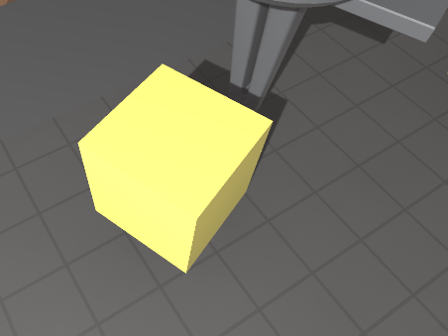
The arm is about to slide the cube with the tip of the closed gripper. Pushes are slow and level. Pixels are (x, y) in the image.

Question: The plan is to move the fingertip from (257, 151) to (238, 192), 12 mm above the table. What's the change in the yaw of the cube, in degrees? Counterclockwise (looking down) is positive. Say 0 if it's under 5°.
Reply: -18
